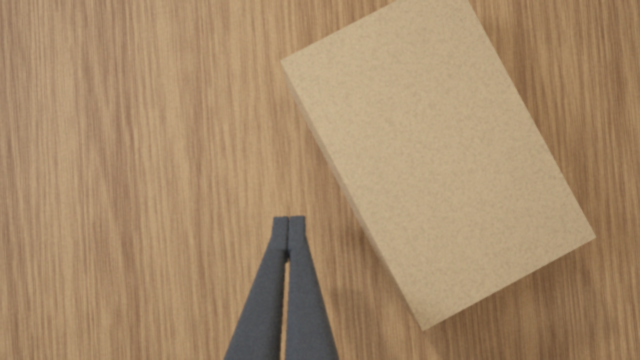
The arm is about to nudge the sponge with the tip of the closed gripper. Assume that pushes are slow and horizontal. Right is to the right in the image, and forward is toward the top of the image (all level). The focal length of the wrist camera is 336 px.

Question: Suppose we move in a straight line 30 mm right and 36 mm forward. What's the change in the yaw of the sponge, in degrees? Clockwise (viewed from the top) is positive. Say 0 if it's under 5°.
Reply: 20
